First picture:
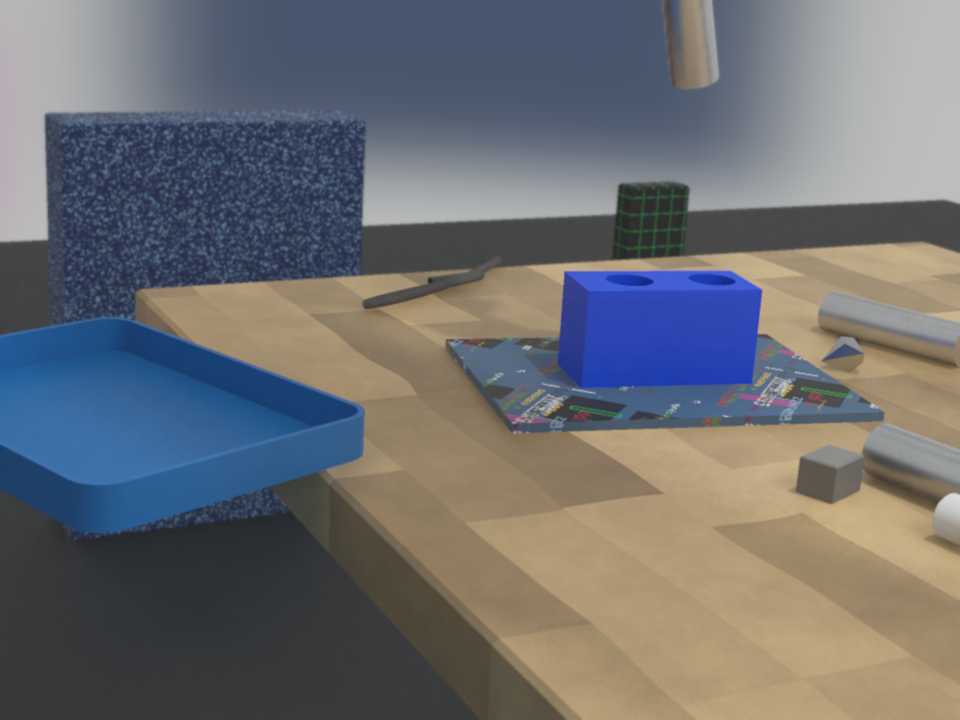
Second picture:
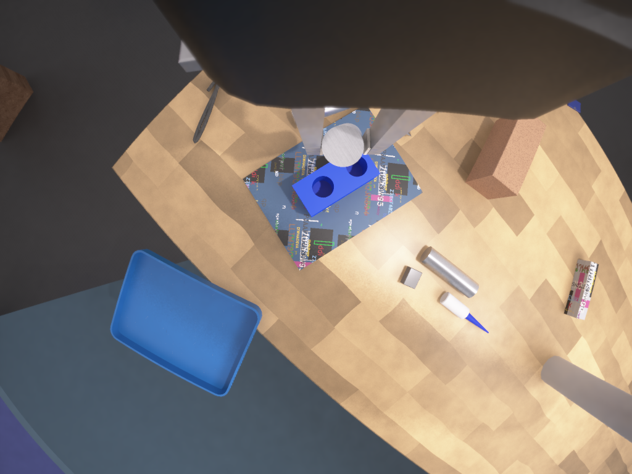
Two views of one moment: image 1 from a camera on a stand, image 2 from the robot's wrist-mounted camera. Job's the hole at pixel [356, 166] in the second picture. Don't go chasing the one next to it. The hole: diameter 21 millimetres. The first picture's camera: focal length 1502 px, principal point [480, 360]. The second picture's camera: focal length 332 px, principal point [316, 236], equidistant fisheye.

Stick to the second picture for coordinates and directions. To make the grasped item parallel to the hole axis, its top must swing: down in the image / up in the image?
up

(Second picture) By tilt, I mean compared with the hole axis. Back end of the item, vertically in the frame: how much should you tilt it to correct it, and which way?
18°, up

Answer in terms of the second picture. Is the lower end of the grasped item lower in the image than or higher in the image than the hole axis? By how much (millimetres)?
higher, 5 mm

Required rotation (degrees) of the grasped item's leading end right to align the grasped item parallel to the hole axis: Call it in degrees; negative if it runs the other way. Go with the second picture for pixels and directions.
-8
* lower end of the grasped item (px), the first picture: [694, 79]
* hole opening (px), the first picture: [711, 279]
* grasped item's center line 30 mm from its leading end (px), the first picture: [687, 12]
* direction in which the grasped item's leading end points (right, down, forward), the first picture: [0.17, 0.84, 0.52]
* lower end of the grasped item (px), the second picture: [347, 137]
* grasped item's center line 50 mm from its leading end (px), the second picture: [344, 142]
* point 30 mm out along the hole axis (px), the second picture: [361, 160]
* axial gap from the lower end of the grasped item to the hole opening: 85 mm
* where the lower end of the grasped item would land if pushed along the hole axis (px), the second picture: [339, 160]
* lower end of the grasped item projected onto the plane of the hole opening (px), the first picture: [676, 272]

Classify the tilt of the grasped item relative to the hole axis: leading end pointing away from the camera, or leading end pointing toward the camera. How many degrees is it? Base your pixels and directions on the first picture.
away, 17°

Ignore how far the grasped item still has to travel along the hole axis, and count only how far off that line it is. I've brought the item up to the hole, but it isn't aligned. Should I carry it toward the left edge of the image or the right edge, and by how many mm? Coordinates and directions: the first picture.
The right edge, 16 mm

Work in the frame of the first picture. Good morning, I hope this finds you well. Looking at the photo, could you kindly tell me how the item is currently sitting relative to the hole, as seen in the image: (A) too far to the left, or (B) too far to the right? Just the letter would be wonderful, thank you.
A
